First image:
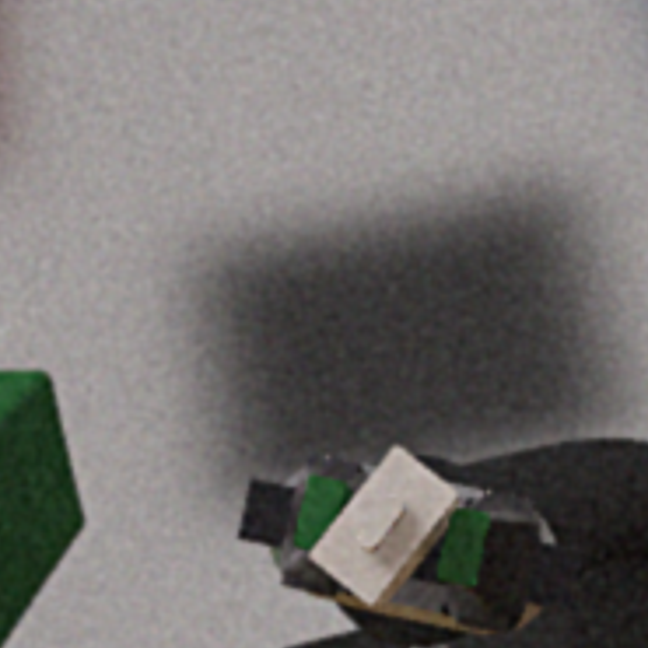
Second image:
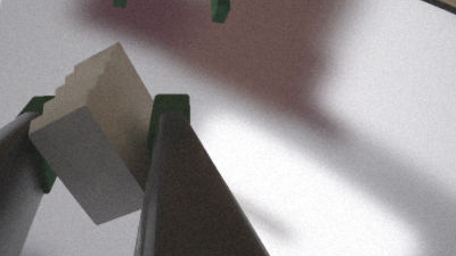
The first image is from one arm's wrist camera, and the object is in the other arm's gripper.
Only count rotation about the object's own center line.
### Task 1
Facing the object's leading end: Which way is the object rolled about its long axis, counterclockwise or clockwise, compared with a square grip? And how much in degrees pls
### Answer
Clockwise, 26°
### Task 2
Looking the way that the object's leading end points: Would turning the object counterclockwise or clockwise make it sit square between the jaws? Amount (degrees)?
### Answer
Clockwise, 26°
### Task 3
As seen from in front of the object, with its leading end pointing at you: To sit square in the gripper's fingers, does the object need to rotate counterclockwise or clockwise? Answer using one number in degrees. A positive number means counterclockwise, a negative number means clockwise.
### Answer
26
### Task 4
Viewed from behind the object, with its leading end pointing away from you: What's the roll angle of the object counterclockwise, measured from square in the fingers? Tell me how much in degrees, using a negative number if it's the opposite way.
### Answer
26
